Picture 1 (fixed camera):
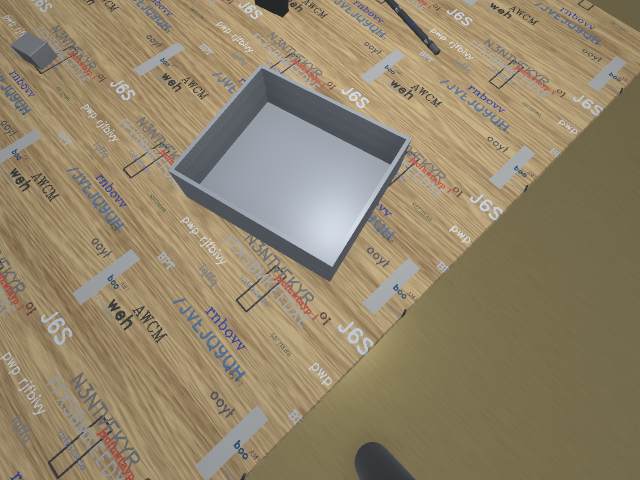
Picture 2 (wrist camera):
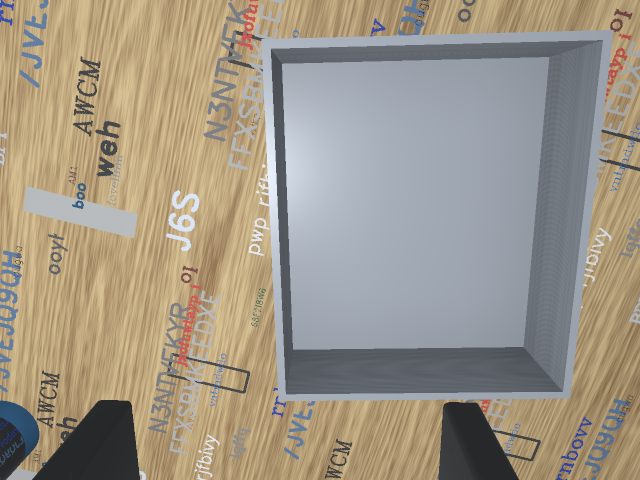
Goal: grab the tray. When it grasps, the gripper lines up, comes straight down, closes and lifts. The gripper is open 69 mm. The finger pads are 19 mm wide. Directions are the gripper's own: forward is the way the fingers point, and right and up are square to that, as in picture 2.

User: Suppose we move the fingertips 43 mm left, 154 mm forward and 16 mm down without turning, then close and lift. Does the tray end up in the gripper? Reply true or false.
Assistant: true

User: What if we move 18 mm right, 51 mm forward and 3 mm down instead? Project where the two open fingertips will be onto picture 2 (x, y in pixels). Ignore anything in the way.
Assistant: (251, 350) and (457, 351)

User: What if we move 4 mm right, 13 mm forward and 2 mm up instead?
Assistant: (171, 403) and (442, 404)

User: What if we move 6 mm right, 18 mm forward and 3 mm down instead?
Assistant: (185, 410) and (444, 411)

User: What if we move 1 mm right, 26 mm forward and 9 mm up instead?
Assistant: (174, 352) and (423, 353)

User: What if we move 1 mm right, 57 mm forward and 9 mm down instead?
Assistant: (205, 357) and (402, 358)

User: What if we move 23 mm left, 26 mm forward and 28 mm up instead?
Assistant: (79, 287) and (335, 287)

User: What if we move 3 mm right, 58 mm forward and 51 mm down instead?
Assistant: (220, 459) and (405, 461)
